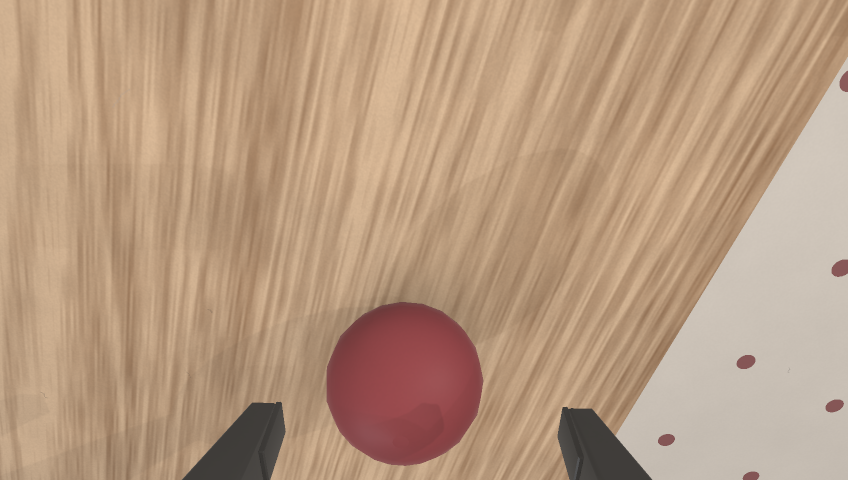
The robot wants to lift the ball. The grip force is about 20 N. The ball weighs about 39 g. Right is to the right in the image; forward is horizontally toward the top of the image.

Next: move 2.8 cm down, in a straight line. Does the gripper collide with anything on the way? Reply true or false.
false

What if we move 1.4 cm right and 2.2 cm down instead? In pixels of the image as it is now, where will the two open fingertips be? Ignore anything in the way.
(354, 356) and (591, 360)

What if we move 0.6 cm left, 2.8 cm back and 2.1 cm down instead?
(291, 433) and (510, 437)

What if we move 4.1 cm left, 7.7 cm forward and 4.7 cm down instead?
(130, 42) and (388, 47)

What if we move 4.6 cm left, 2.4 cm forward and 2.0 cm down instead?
(107, 283) and (367, 288)

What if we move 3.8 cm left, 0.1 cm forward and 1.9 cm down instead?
(157, 359) and (398, 363)
